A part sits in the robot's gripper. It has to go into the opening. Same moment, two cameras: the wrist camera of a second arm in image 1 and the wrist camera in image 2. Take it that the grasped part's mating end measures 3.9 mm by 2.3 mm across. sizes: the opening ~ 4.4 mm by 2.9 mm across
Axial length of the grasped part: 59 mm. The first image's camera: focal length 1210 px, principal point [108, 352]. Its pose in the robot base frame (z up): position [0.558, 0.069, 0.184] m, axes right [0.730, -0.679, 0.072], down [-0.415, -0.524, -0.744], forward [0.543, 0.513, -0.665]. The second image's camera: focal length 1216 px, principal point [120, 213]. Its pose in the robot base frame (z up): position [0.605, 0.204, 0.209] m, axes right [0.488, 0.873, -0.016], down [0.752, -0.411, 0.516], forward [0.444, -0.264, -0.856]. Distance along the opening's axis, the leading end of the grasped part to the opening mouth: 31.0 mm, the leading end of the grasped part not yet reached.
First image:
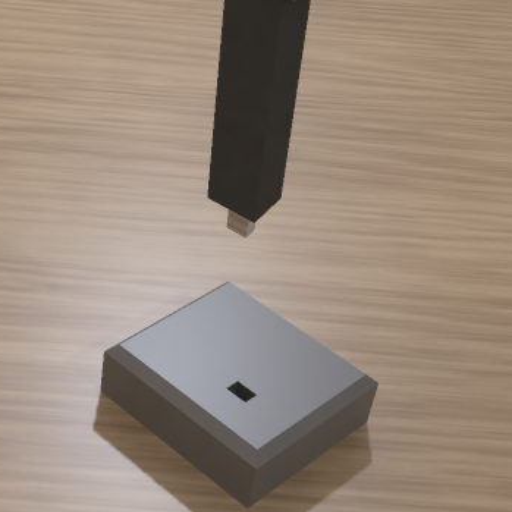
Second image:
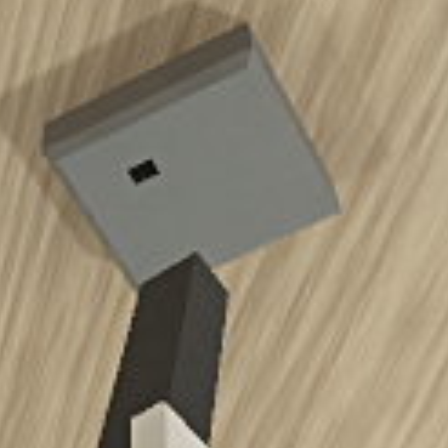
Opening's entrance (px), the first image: [241, 391]
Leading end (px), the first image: [240, 229]
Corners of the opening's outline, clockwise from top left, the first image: [226, 388], [237, 381], [256, 394], [245, 402]
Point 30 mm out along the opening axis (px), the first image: [268, 256]
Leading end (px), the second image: [189, 264]
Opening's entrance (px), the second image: [143, 172]
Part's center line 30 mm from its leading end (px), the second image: [165, 384]
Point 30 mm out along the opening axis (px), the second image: [143, 277]
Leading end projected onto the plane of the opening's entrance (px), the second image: [183, 156]
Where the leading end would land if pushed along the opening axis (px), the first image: [215, 369]
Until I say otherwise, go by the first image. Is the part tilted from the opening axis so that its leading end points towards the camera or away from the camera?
Away
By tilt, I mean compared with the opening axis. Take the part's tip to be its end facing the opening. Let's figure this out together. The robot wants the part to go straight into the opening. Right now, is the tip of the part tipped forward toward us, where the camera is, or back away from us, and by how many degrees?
Back away from us, 9 degrees.
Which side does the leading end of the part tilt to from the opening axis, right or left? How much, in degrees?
Right, 2°
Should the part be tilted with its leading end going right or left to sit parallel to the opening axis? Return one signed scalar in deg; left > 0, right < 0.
2
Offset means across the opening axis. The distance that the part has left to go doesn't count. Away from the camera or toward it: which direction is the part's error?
Away from the camera.
